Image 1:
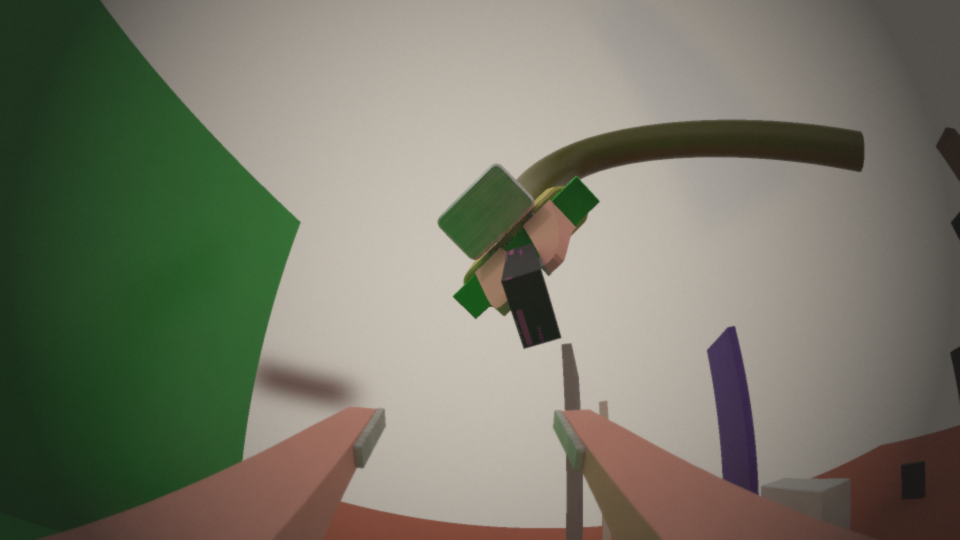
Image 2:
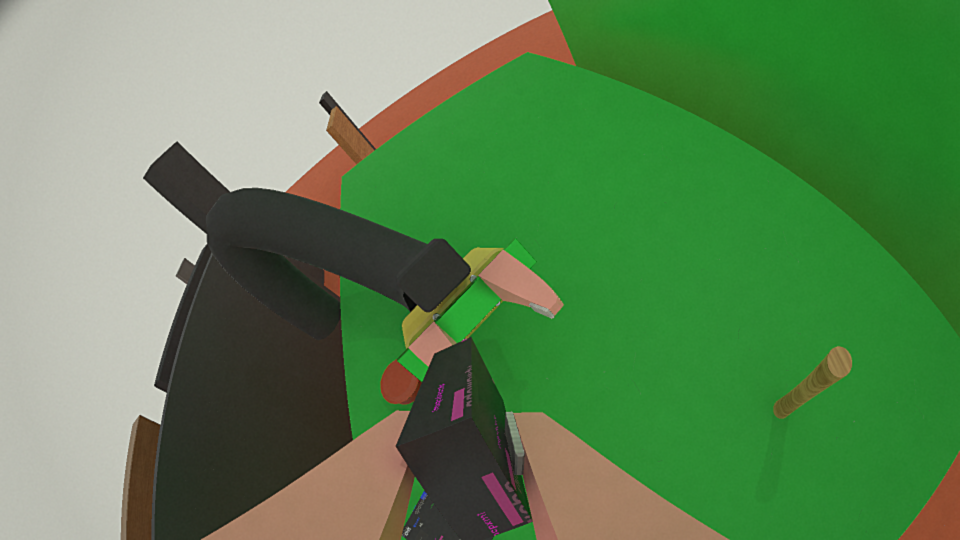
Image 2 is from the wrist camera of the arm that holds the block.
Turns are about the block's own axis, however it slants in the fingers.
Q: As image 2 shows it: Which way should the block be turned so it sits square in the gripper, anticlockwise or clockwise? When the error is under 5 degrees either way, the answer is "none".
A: clockwise
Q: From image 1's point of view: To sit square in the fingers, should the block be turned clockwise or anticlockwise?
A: anticlockwise
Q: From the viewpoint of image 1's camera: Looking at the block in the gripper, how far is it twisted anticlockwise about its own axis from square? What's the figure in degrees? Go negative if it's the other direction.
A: -26
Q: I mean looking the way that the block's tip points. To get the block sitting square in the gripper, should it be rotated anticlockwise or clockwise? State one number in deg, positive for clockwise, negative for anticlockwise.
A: 26
